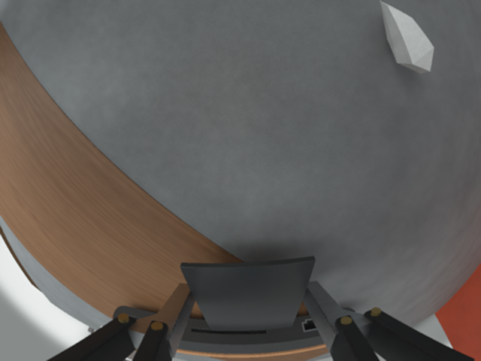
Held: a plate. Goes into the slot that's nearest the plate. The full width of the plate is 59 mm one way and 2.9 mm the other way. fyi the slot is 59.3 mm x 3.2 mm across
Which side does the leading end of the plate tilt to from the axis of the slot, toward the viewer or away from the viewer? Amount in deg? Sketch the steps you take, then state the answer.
Leading end at (251, 329)
50 mm back along its center line: (249, 299)
If it were straight, that would be at (255, 297)
The difference has a component of 0.9 px toward the viewer
At about 1.52 px/mm, that's 0.9 / 1.52 = 0.6 mm
Its back end leans asin(0.6 / 50) = 1° that way, so its leading end points away from the viewer
Answer: away, 1°

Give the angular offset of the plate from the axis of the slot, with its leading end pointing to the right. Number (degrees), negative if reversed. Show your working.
Leading end at (251, 329)
50 mm back along its center line: (249, 299)
If it were straight, that would be at (255, 297)
The difference has a component of 5.9 px to the left
At about 1.87 px/mm, that's 5.9 / 1.87 = 3.2 mm
Its back end leans asin(3.2 / 50) = 4° that way, so its leading end points to the right
Answer: 4

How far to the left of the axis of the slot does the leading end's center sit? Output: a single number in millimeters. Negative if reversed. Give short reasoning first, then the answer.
Leading end at (251, 329), slot at (228, 332)
Gap along the axis ≈ 11.3 mm
Pushed straight in, it lands at (250, 333)
Its miss has a component of 22.1 px to the right
Scale that way ≈ 1.29 px/mm
Offset = 22.1 / 1.29 = 17.1 mm
Answer: -17.1

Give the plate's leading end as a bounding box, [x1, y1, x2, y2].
[211, 323, 291, 330]

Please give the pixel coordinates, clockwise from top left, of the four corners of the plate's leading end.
(211, 327), (290, 323), (291, 326), (211, 330)

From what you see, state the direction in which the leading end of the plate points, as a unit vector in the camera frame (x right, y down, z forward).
[0.06, 0.90, 0.43]

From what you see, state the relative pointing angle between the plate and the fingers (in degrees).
65°
